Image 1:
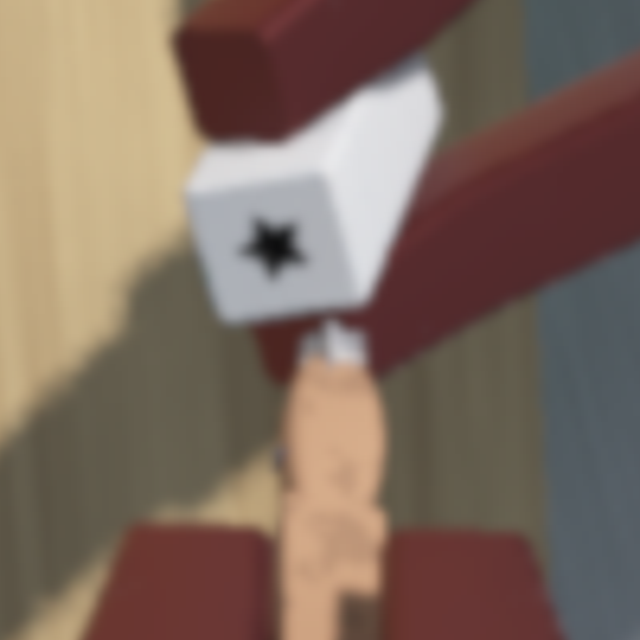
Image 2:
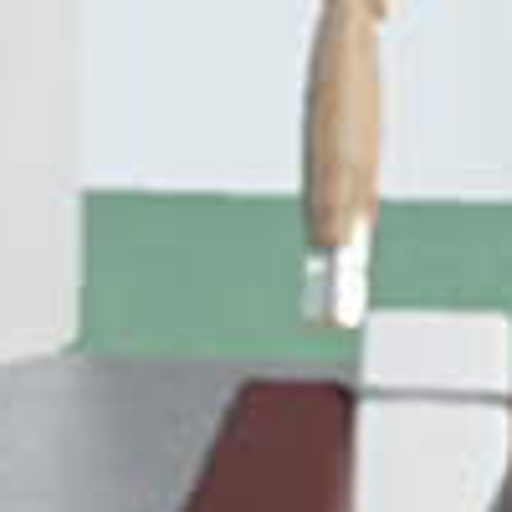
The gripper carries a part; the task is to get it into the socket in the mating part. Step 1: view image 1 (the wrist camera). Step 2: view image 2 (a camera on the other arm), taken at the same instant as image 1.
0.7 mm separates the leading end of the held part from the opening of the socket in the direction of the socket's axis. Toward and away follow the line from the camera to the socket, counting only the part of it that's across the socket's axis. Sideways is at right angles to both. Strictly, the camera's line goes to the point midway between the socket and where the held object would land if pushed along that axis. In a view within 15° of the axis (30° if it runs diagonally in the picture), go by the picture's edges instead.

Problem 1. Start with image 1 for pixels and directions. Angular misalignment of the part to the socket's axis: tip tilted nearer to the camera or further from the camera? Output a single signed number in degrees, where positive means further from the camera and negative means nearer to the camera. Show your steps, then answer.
Tip at (332, 343)
30 mm back along its center line: (327, 551)
If it were straight, that would be at (239, 568)
The difference has a component of 46.6 px nearer to the camera
At about 14.1 px/mm, that's 46.6 / 14.1 = 3.3 mm
Its back end leans asin(3.3 / 30) = 6° that way, so its tip points further from the camera
So: +6

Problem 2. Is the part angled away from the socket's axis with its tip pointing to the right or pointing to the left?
left

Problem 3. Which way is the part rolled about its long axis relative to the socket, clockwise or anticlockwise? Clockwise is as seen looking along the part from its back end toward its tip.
clockwise

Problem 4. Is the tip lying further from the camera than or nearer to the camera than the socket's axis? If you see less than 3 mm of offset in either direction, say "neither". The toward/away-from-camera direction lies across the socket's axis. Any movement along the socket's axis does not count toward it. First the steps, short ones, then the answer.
Image 1: tip at (332, 343), socket at (273, 247)
Image 2: tip at (330, 323), socket at (434, 354)
Let g be the gap along the axis, d the offset away from image 1's camera, and s the offset to the right in image 1
s ≈ 6.4 mm
In image 1 it looks 4.2 mm out along the axis: 0.47 g + 0.88 d - 0.03 s = 4.2
In image 2 it looks 1.9 mm out along the axis: 0.82 g - 0.34 d + 0.47 s = 1.9
Solving: g = 0.6 mm, d = 4.7 mm
So: further

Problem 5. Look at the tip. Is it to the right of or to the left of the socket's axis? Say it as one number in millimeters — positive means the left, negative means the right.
-6.4

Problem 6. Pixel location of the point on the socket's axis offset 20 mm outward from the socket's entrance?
(208, 382)

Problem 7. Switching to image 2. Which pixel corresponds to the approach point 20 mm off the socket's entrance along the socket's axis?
(441, 142)

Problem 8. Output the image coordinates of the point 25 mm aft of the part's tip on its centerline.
(348, 28)

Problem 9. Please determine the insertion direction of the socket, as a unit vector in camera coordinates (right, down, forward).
[-0.02, 0.76, -0.65]

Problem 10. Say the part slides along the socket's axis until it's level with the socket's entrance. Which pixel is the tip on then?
(329, 331)

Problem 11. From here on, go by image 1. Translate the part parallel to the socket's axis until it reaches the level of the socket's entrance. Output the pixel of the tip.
(334, 339)

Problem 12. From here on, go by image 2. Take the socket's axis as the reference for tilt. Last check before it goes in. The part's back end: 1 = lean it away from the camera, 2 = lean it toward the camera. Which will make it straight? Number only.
1

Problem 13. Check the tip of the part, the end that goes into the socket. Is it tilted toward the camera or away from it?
Away from it
